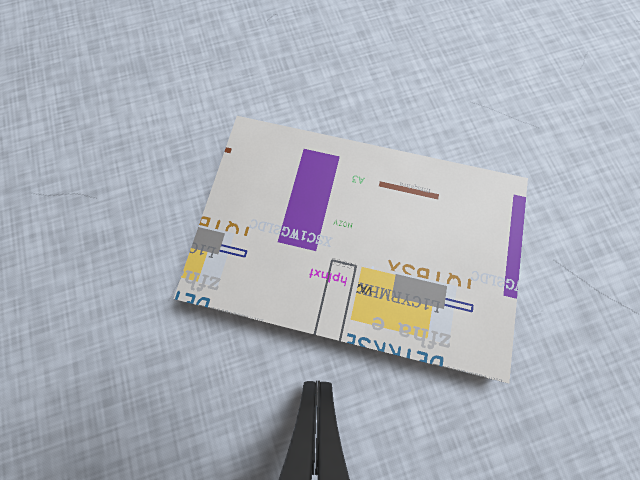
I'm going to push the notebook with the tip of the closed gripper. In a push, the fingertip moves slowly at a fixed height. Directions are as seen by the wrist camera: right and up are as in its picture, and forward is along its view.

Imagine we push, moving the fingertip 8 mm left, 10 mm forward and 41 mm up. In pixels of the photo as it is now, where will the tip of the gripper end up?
(299, 277)

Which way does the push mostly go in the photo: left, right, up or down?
up

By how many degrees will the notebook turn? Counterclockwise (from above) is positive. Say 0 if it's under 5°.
-14

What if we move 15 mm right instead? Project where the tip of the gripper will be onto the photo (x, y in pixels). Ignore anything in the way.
(357, 386)
